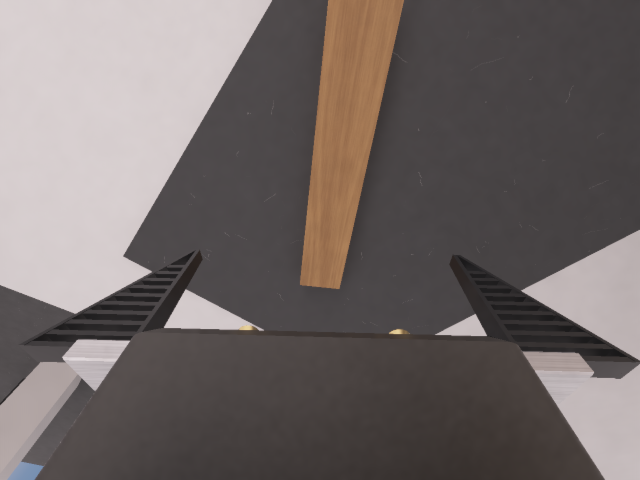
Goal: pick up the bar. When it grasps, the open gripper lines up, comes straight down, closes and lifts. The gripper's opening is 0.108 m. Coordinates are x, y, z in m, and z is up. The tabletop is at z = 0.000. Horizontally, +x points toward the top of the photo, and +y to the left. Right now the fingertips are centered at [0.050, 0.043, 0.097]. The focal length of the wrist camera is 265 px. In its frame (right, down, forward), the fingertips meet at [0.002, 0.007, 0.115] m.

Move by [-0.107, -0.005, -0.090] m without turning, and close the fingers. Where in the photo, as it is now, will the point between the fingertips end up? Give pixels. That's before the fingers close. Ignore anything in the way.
[330, 285]

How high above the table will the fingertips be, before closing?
0.008 m

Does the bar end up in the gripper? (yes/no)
no
